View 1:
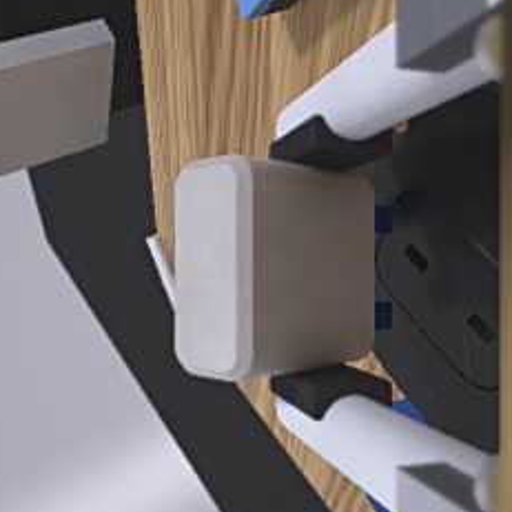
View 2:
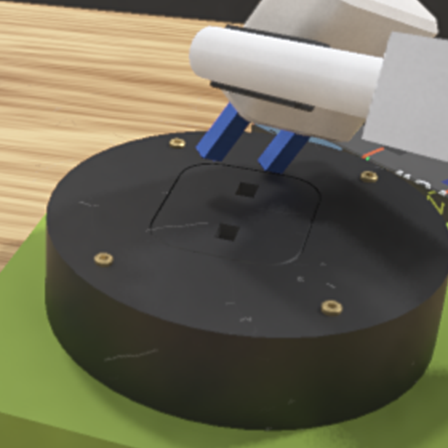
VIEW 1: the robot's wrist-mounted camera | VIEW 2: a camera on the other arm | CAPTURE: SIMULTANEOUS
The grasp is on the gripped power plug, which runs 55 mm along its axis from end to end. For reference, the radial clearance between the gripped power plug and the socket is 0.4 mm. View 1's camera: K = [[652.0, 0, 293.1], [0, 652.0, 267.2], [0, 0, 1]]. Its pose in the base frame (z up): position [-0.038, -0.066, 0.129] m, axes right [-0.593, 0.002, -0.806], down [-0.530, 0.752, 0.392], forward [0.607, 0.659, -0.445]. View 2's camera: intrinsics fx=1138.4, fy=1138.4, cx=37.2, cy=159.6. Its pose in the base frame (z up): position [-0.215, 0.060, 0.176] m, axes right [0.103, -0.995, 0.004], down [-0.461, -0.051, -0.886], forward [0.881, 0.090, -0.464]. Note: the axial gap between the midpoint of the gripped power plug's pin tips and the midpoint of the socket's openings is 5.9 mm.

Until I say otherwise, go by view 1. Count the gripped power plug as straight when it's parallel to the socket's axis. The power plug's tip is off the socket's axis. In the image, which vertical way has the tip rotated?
Down

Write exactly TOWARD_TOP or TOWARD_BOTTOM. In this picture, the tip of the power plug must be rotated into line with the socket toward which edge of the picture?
TOWARD_TOP
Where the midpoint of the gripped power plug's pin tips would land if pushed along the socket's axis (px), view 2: (237, 182)
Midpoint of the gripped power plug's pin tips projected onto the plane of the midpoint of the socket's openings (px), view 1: (405, 257)
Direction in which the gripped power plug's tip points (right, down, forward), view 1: [0.69, 0.00, 0.73]

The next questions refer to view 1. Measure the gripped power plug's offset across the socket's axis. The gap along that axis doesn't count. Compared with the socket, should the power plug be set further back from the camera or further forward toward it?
Further forward
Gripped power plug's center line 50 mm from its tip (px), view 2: (360, 2)
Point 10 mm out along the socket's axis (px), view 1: (415, 310)
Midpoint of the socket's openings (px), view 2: (237, 210)
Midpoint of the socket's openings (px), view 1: (447, 292)
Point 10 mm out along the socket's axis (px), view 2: (241, 174)
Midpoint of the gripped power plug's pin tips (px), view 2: (239, 162)
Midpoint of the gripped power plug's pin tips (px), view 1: (386, 267)

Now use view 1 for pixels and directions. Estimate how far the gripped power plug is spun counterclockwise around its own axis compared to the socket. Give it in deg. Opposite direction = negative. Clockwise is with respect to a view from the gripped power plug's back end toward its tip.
-43

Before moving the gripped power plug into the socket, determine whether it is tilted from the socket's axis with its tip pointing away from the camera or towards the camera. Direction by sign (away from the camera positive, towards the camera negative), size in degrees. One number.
25

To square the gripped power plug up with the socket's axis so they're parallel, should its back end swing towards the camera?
No
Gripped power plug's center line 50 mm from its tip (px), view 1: (224, 267)

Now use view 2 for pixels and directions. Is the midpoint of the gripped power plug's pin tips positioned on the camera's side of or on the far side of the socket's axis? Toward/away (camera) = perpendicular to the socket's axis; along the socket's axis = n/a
Far side

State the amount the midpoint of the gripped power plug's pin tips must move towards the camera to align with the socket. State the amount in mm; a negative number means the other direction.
14.0
